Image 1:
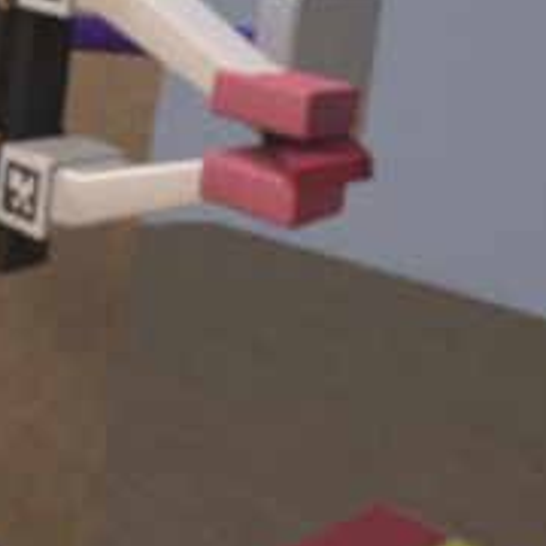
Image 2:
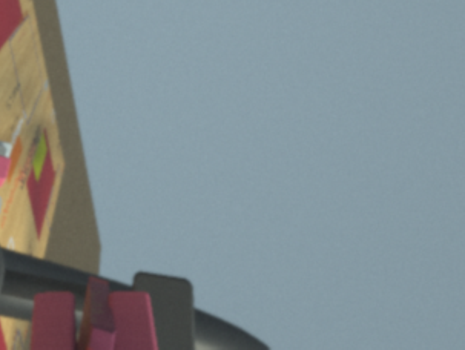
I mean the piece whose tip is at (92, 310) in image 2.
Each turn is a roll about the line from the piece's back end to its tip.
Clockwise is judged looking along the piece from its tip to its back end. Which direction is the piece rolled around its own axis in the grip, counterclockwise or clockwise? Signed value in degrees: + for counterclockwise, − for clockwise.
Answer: 15
